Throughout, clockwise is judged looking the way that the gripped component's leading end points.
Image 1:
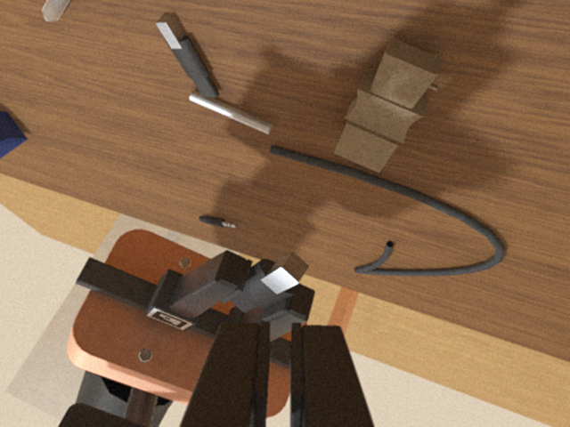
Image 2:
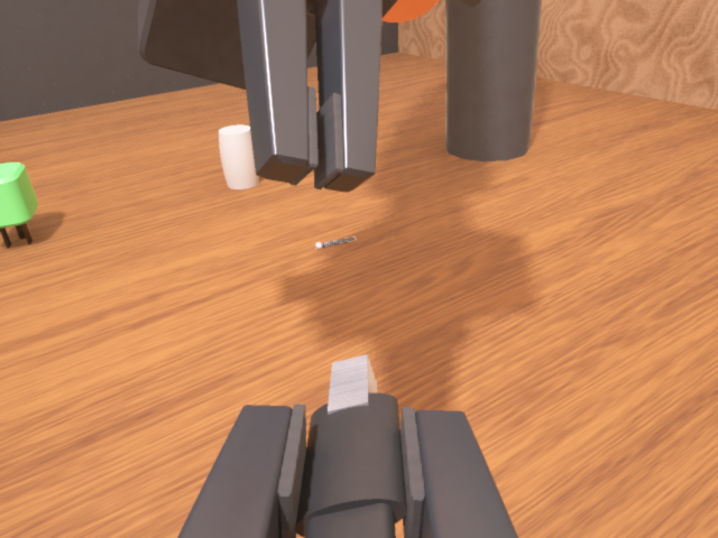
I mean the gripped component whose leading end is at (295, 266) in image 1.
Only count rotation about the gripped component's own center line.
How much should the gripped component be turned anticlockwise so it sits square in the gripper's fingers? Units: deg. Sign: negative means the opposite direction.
-17.9
